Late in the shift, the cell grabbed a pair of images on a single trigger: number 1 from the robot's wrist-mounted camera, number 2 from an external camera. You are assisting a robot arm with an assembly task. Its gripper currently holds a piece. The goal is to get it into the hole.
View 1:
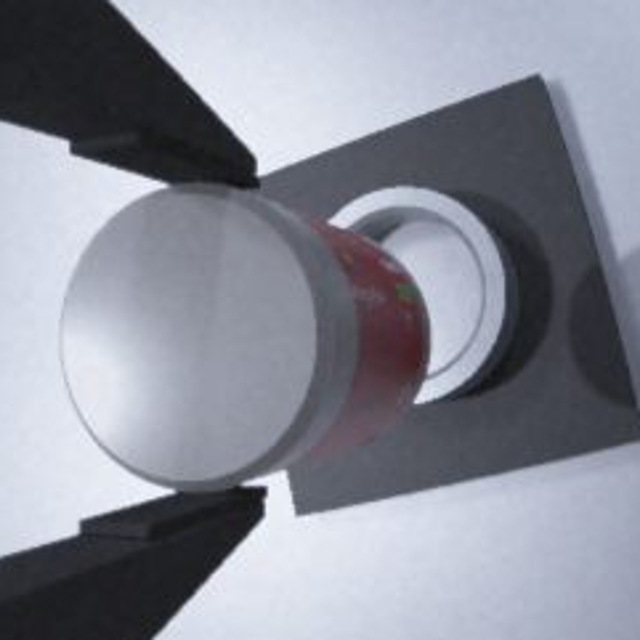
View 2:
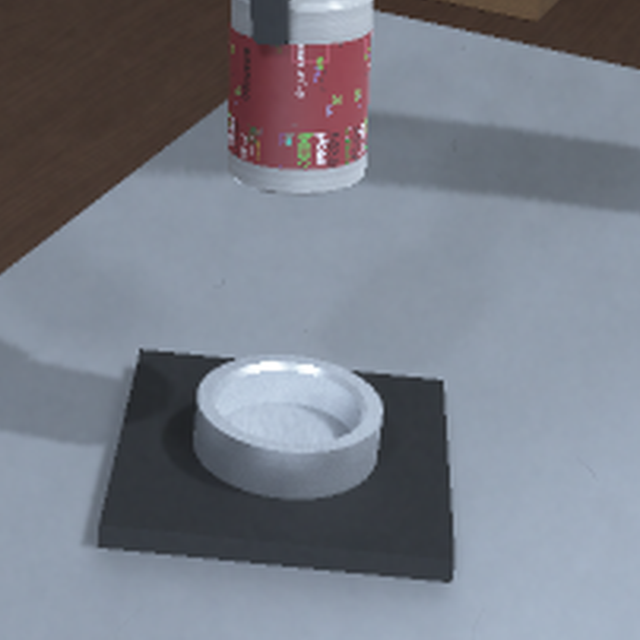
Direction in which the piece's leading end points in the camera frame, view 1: [0.43, -0.05, 0.90]
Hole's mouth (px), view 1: (398, 294)
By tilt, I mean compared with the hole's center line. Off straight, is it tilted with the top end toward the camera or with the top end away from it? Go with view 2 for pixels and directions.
Top away
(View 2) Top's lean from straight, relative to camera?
4° away from the camera.
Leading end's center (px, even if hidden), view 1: (326, 340)
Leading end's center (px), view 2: (296, 174)
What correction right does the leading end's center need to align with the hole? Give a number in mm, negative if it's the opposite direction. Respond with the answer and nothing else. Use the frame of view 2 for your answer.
+6
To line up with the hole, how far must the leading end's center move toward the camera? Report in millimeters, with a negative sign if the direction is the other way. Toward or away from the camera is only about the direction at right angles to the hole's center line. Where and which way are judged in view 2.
+20
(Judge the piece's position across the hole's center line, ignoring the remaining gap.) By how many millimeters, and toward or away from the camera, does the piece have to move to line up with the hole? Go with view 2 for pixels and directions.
20 mm toward the camera.
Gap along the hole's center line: 77 mm
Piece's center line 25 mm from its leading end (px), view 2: (298, 104)
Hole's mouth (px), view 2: (290, 401)
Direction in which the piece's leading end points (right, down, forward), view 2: [-0.04, 0.94, 0.34]
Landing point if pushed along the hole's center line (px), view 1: (434, 355)
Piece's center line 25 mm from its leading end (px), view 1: (282, 339)
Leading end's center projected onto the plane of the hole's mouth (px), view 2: (275, 370)
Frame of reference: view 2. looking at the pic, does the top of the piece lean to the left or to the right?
left
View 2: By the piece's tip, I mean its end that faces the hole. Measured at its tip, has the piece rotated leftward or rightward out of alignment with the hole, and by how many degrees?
Rightward, 4°
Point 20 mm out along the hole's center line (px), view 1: (374, 287)
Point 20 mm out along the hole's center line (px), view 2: (295, 351)
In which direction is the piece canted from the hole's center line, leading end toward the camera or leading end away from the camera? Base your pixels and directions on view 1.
Away
